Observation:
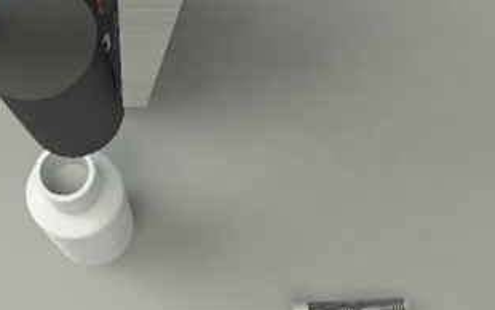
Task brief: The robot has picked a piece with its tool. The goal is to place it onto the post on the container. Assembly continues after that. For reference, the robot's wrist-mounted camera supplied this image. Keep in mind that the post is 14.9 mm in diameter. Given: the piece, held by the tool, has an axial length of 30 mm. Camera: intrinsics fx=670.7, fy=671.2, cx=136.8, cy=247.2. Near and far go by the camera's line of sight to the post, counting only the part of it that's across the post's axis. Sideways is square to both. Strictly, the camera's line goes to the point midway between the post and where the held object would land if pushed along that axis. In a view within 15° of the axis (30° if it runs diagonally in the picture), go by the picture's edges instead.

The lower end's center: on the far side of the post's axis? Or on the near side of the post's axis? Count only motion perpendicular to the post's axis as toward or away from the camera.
Far side

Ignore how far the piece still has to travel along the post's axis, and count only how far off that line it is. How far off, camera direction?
3.1 mm too far from the camera.

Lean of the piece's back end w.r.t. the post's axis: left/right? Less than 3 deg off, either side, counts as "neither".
Left

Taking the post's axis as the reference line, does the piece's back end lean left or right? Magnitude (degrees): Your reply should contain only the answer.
Left, 4 deg

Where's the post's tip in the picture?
[64, 171]

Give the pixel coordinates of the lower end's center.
[75, 110]

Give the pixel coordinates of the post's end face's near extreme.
[76, 198]

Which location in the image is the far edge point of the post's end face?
[52, 145]

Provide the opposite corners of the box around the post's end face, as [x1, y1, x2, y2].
[34, 142, 94, 201]

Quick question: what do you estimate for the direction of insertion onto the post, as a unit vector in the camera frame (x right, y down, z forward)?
[0.06, 0.19, 0.98]

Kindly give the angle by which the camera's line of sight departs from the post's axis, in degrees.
20 deg

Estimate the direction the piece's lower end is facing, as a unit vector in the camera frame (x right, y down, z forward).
[0.13, 0.18, 0.97]

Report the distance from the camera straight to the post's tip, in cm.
16.5 cm

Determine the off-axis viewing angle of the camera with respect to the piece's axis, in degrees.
26 deg

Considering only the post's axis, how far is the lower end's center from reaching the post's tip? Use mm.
23.0 mm

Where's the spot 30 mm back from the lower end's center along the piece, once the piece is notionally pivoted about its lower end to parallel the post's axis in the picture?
[49, 38]

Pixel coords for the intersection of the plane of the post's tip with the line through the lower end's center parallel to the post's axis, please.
[89, 147]
